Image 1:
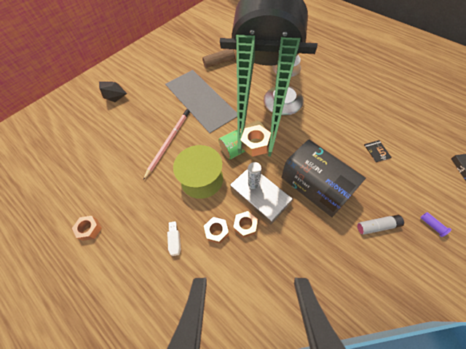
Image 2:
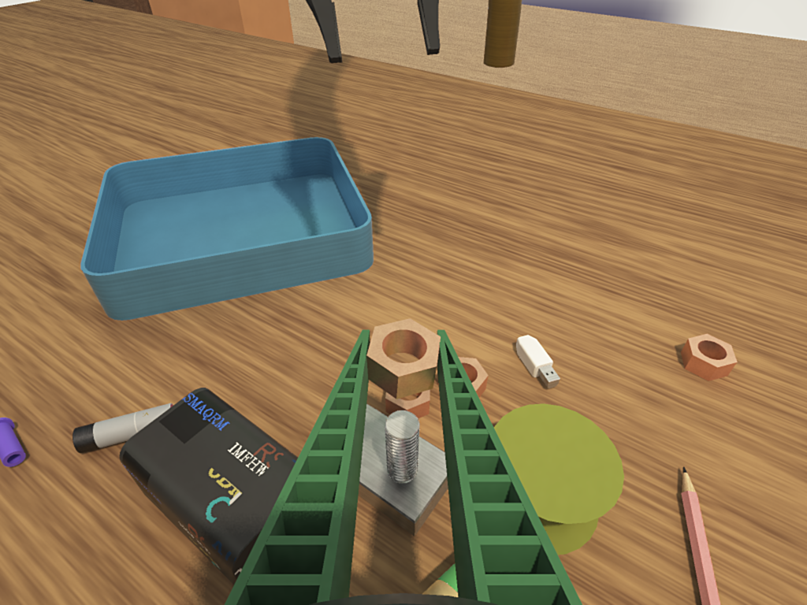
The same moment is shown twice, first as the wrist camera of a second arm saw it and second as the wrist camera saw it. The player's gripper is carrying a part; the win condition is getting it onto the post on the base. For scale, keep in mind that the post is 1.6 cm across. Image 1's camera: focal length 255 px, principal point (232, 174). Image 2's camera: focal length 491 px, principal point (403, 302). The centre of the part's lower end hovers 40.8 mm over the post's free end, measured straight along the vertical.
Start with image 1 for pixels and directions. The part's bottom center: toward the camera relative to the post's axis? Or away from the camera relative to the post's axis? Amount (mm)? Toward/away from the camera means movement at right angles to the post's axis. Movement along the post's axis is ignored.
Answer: 2.6 mm away

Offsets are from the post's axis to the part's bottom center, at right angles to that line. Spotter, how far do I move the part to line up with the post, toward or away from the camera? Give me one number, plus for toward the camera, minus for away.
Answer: +2.6 mm

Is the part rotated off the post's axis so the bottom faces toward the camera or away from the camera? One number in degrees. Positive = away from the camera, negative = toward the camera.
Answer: -1

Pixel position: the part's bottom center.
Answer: (256, 145)

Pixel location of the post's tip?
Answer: (254, 167)

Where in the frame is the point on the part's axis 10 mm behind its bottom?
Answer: (255, 138)

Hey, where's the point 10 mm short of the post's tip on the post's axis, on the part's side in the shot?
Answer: (254, 163)

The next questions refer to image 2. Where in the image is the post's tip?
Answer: (402, 423)

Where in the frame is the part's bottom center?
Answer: (402, 369)

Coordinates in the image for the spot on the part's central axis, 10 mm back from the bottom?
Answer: (404, 352)

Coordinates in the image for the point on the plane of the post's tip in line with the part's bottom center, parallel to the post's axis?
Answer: (402, 428)

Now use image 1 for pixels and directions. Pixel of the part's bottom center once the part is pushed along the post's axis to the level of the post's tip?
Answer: (254, 165)
